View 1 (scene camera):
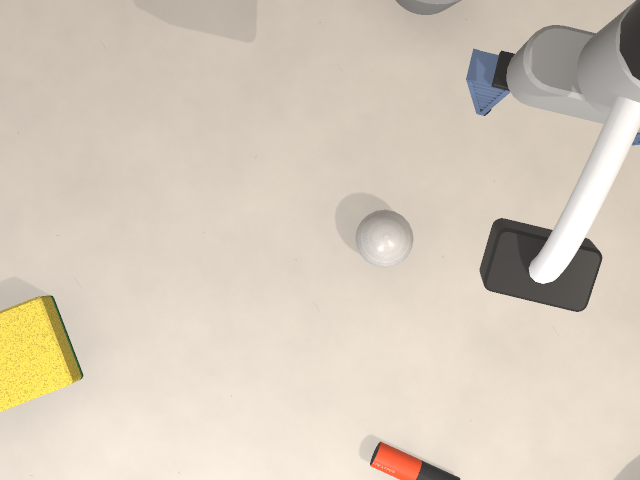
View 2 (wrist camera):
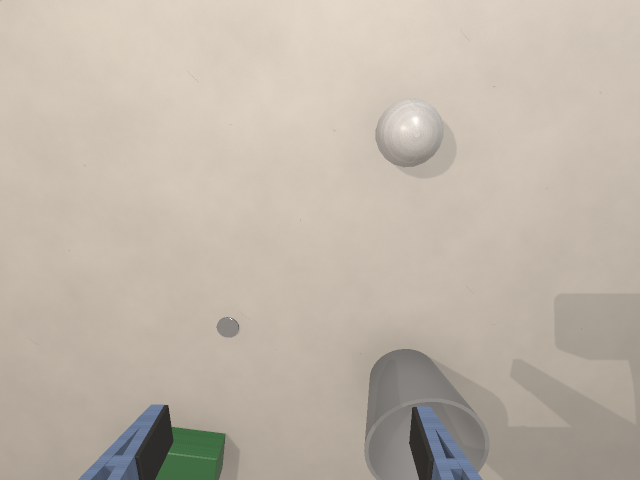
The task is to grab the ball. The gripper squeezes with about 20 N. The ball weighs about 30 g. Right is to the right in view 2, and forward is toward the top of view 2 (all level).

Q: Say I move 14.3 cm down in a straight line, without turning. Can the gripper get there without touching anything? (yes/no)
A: yes
